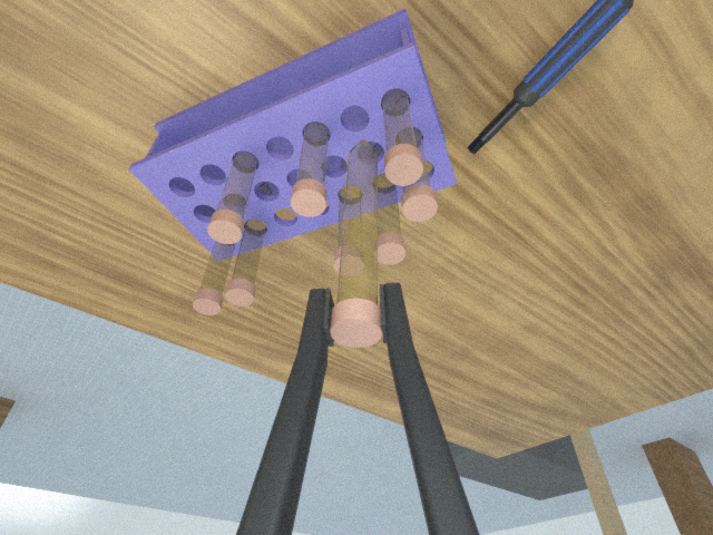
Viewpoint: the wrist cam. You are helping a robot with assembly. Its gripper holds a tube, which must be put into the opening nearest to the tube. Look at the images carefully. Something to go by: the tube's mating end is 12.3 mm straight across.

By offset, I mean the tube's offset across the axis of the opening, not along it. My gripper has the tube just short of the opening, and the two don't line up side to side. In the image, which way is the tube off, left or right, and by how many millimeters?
Right, 3.8 mm

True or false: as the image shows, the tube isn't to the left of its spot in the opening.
True

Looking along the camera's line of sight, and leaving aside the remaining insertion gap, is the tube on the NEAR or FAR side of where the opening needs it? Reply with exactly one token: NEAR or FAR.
NEAR

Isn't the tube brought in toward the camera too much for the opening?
Yes

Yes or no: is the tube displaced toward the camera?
Yes

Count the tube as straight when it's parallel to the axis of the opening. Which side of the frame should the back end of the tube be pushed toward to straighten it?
Right

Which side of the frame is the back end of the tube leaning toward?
Left
